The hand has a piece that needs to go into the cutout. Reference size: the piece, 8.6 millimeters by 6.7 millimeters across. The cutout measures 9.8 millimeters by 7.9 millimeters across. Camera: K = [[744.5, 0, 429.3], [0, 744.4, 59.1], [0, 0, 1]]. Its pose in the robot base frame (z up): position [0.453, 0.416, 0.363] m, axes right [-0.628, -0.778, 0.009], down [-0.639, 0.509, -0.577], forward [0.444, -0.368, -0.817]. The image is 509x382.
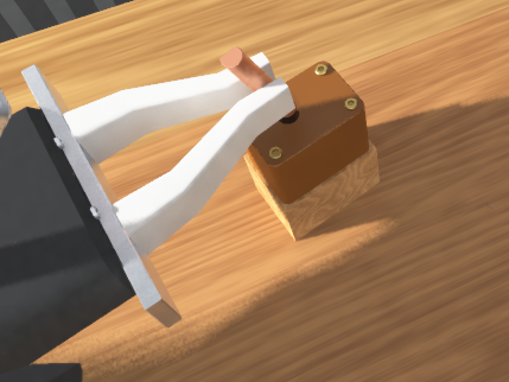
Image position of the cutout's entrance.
(288, 114)

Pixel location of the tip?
(287, 108)

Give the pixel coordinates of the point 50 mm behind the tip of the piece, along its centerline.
(243, 68)

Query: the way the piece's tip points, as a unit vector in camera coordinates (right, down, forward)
[0.15, 0.36, 0.92]

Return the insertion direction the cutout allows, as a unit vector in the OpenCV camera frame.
[-0.01, 0.58, 0.82]

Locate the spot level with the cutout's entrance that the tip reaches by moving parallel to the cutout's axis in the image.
(289, 117)

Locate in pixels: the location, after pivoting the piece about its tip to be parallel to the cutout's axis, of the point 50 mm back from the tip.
(267, 39)

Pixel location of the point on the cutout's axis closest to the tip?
(285, 105)

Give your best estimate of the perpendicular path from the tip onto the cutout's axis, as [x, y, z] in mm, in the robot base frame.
[1.6, -0.3, 0.0]

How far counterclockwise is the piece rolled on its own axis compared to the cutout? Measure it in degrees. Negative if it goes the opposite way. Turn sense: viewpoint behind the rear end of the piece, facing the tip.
-2.2

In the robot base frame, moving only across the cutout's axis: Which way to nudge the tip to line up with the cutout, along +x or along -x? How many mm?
+x, 2 mm

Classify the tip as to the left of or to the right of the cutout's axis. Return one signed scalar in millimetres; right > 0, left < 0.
0

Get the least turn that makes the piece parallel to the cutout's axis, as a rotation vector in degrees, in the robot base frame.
[16, 5, 0]

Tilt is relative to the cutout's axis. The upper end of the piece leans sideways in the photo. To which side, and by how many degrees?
Left, 13.1°

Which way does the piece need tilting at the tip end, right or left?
Left

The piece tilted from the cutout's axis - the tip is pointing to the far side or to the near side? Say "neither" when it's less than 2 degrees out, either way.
Far side

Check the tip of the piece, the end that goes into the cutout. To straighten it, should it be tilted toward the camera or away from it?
Toward the camera

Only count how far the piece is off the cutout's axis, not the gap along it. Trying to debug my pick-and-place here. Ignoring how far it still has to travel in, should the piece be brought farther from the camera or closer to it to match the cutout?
Farther

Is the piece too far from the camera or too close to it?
Too close to the camera, by 2 mm.

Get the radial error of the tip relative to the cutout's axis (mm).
2 mm
